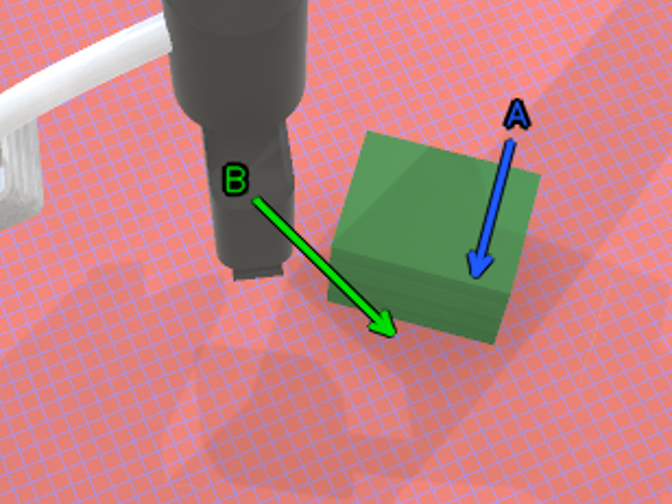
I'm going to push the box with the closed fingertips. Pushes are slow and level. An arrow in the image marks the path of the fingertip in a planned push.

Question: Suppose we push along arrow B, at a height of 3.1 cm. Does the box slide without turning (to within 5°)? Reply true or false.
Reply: false
